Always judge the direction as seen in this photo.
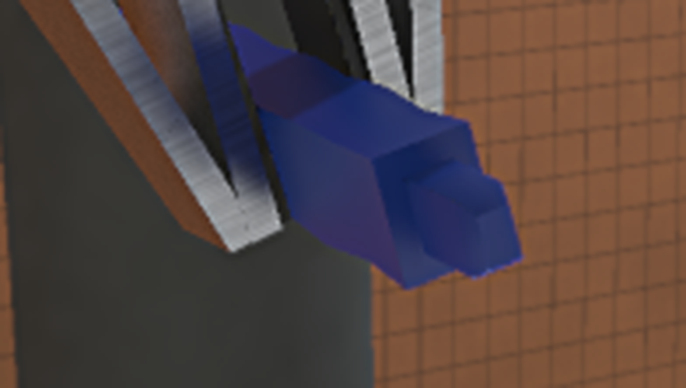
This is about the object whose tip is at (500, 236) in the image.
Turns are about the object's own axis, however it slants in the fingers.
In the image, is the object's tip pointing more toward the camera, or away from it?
Toward
